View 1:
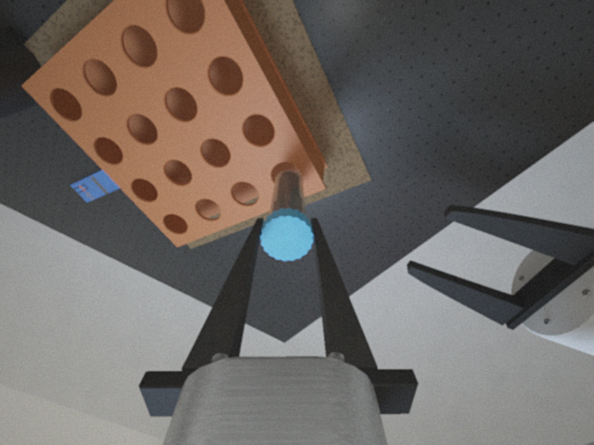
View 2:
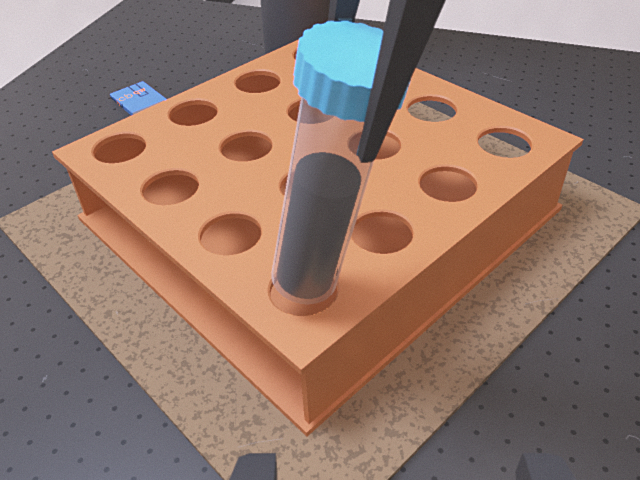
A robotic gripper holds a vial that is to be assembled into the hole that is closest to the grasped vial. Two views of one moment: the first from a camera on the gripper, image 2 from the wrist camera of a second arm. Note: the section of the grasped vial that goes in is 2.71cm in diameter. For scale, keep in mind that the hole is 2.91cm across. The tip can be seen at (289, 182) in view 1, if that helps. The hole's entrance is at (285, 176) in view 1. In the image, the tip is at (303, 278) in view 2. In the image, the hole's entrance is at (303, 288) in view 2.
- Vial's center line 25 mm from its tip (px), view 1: (288, 192)
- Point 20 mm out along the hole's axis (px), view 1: (282, 186)
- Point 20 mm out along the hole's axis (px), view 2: (301, 254)
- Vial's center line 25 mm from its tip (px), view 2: (313, 238)
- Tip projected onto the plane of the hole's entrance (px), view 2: (305, 296)
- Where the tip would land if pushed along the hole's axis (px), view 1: (290, 177)
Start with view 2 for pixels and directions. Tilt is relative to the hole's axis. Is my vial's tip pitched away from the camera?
Yes.
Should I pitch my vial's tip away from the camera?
No.
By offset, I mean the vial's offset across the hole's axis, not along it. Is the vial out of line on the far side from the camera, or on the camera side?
On the camera side, 4.6 mm.
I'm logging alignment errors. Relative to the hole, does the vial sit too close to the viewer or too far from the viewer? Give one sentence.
It sits too close to the viewer.
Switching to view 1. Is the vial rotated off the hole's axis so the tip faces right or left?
Left
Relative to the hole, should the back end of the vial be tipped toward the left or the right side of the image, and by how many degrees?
Toward the left side, 5 degrees
